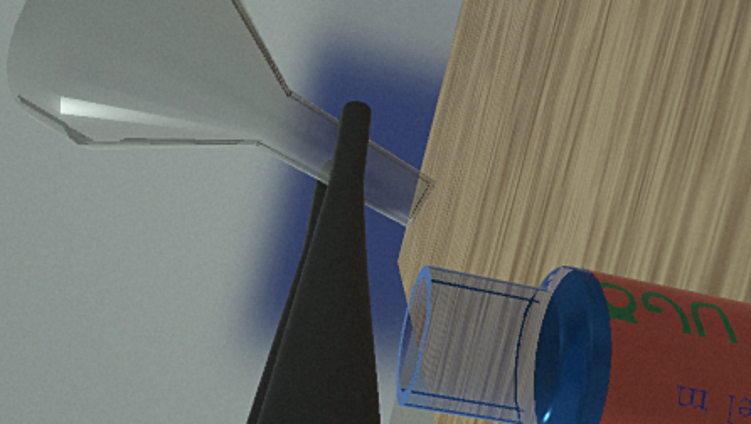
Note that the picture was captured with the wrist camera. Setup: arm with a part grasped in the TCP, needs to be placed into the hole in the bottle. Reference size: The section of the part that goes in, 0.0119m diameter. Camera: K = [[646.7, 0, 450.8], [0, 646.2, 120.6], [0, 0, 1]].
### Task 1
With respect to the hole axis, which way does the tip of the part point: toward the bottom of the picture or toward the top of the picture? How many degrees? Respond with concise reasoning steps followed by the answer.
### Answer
Tip at [422, 204]
50 mm back along its center line: [184, 66]
If it were straight, that would be at [130, 141]
The difference has a component of 91.2 px toward the top of the picture
At about 5.72 px/mm, that's 91.2 / 5.72 = 15.9 mm
Its tail end leans asin(15.9 / 50) = 19° that way, so its tip points toward the bottom of the picture
Answer: down, 19°
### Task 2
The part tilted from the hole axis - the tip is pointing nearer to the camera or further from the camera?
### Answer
nearer
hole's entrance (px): [412, 333]
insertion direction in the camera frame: [0.96, 0.23, 0.17]
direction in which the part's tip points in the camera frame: [0.87, 0.50, -0.05]
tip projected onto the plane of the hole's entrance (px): [442, 208]
